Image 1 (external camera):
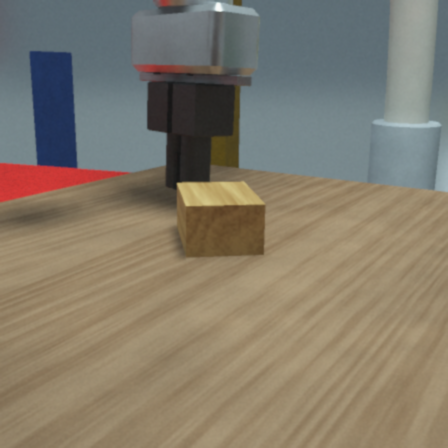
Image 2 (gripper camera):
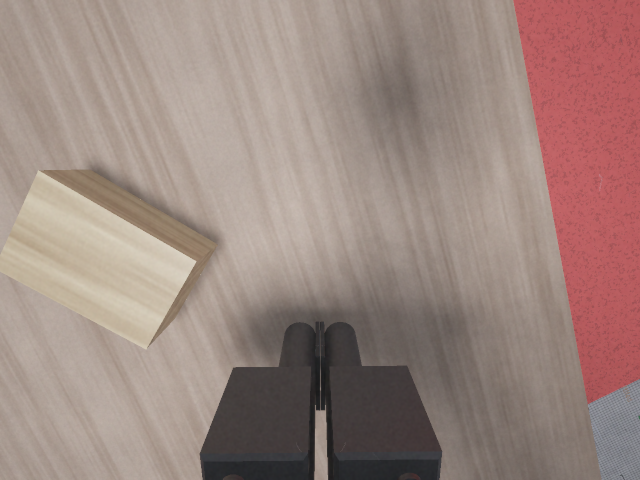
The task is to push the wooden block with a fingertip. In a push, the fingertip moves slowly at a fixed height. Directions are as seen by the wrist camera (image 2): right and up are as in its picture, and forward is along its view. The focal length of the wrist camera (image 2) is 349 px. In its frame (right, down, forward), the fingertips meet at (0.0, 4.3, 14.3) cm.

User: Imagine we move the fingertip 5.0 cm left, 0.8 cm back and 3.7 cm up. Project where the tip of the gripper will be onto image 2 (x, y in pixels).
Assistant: (189, 255)

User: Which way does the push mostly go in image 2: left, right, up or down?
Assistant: left

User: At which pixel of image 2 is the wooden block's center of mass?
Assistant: (116, 255)

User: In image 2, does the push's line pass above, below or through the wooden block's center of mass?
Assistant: Above it

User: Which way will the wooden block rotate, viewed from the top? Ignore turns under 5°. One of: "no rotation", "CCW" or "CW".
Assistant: CCW

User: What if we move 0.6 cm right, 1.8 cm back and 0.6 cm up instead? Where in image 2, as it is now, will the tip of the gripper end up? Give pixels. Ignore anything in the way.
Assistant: (336, 344)

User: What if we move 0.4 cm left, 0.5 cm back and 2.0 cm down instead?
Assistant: (309, 398)

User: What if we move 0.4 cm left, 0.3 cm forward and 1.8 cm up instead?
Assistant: (309, 299)
